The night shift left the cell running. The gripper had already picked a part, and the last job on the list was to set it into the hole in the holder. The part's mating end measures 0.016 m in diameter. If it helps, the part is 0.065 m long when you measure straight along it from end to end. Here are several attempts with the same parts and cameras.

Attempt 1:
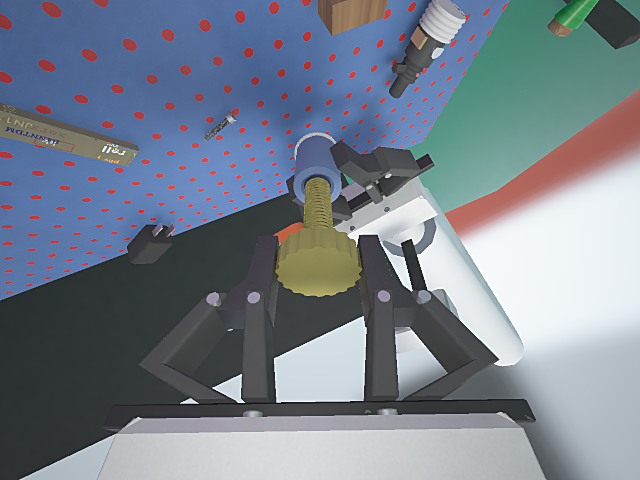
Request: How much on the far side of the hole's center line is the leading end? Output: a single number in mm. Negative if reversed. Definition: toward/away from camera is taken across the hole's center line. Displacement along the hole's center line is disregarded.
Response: -0.1
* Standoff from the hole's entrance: 0.2 mm

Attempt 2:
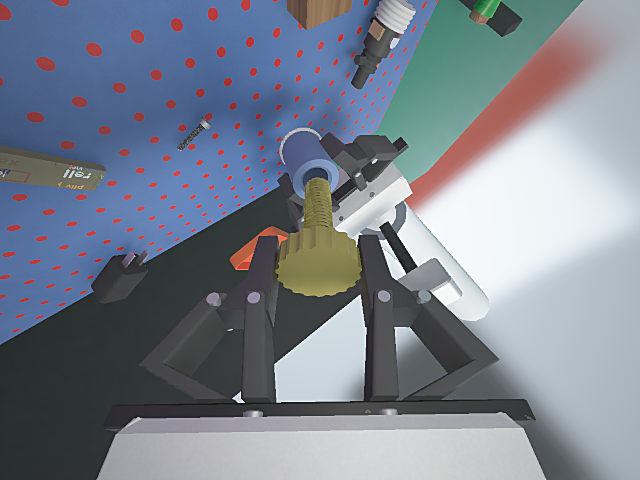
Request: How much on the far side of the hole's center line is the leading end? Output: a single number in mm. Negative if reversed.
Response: 1.8
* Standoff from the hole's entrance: 4.4 mm

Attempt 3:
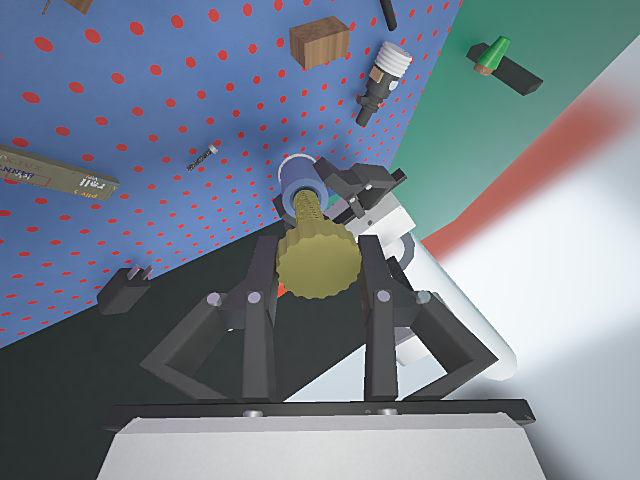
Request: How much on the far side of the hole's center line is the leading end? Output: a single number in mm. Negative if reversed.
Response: -0.1
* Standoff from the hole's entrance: 0.3 mm

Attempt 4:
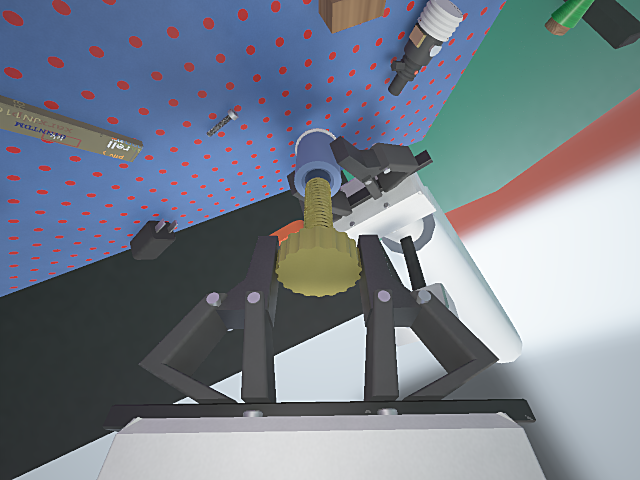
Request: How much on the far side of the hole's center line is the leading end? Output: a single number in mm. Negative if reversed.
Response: 0.0
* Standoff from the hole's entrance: 5.8 mm
